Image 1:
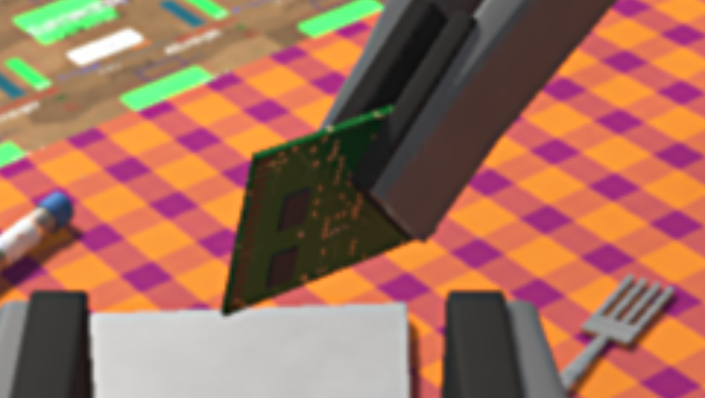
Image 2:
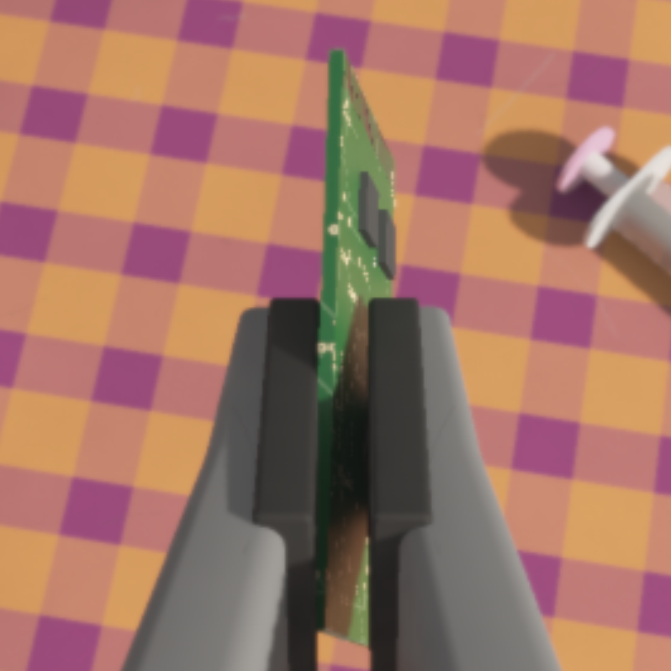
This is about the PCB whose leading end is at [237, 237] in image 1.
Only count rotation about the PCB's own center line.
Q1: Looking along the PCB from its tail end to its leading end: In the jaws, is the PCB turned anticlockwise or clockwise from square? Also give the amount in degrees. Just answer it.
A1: Anticlockwise, 10°
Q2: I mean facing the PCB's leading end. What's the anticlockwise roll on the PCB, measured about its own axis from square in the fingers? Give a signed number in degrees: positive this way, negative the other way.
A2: -10
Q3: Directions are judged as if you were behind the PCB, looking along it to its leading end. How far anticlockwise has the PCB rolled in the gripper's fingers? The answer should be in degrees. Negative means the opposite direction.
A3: +10
